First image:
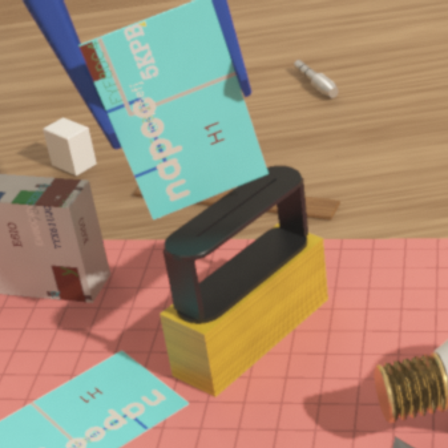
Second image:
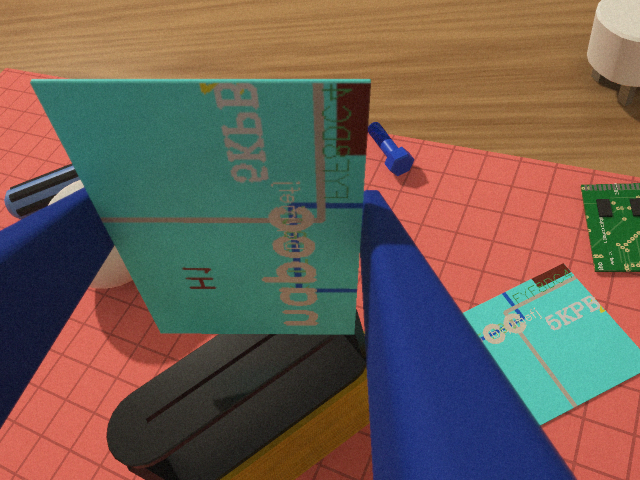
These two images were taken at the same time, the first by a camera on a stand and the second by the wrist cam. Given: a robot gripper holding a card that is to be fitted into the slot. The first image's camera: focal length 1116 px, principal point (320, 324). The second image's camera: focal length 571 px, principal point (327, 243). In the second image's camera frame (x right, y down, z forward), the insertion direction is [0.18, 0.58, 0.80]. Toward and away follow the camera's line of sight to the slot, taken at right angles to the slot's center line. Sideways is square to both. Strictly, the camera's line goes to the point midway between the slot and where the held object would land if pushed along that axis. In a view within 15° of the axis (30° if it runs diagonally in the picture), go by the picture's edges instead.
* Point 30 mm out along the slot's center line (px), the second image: (189, 316)
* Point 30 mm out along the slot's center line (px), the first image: (229, 148)
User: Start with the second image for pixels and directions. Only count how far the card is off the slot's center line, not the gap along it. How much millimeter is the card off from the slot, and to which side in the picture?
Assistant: 11.9 mm to the right
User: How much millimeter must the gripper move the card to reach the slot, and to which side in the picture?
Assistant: 11.9 mm to the left
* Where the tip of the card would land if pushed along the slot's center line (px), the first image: (214, 217)
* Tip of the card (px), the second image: (257, 332)
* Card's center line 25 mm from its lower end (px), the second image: (246, 285)
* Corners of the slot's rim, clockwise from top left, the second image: (148, 417), (300, 312), (303, 315), (150, 421)
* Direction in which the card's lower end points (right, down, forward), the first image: [0.23, 0.71, 0.66]
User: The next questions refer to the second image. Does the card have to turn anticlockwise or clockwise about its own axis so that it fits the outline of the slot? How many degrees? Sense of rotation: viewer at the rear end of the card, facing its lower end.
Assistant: 34.4° anticlockwise
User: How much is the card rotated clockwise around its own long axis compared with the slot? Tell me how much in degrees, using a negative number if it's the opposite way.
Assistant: 34.4
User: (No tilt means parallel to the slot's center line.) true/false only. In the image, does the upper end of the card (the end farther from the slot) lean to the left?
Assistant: false
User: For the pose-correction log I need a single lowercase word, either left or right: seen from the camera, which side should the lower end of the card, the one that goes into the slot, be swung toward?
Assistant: right
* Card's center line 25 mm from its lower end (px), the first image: (193, 149)
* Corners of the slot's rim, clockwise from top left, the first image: (197, 235), (273, 179), (276, 180), (199, 236)
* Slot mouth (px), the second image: (228, 365)
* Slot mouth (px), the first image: (237, 206)
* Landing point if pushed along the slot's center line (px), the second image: (268, 349)
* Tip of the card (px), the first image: (211, 196)
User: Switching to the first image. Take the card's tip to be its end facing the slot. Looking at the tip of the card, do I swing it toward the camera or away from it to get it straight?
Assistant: Toward
